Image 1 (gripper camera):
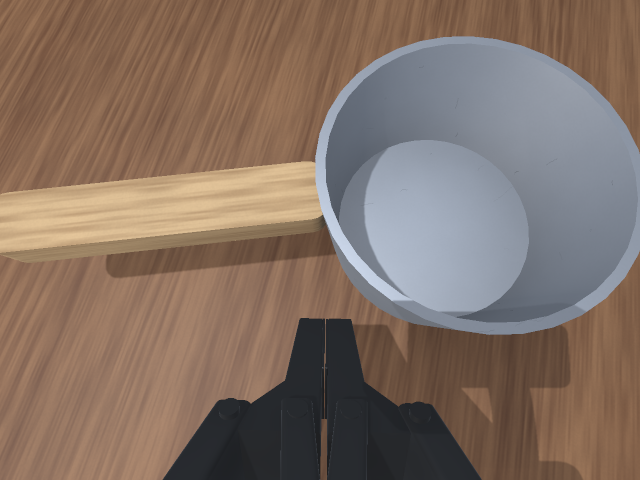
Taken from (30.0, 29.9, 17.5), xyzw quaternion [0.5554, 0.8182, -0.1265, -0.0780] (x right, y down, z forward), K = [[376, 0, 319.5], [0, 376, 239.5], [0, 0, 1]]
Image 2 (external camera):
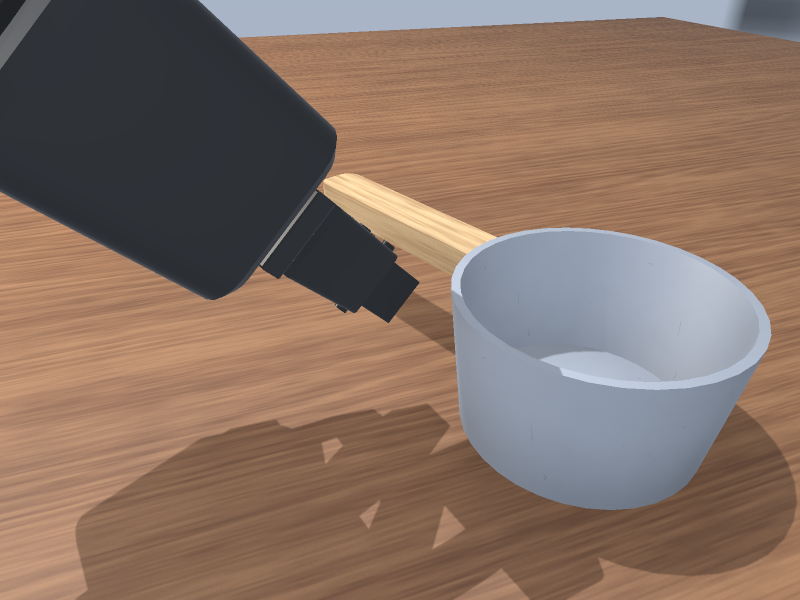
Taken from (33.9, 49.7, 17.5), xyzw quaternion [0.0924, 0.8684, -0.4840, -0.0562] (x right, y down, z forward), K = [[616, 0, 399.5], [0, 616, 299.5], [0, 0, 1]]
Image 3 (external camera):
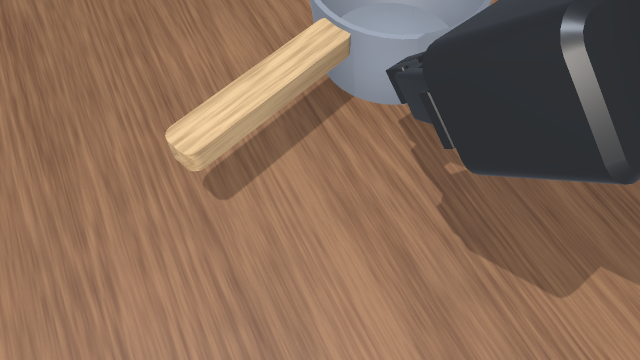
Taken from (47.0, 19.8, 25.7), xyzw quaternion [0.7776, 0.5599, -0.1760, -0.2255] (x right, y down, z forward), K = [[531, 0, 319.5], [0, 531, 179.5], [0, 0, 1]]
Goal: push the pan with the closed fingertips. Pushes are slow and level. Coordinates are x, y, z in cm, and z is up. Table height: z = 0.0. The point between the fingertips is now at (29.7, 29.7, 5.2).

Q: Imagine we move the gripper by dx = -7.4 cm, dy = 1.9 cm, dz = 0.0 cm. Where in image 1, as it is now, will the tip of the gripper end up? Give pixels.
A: (450, 166)

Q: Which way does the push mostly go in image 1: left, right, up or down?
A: up

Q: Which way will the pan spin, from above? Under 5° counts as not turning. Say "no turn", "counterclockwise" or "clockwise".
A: no turn
